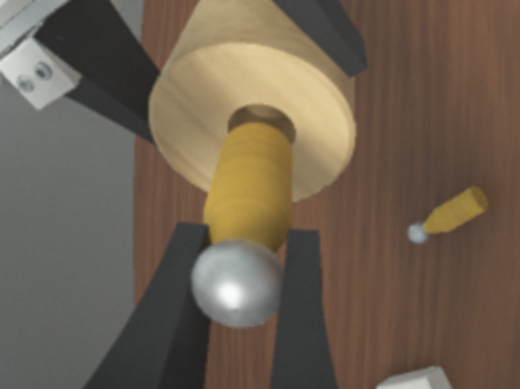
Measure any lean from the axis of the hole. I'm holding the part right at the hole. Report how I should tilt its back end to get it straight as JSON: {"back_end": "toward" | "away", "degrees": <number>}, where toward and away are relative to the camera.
{"back_end": "away", "degrees": 15.0}
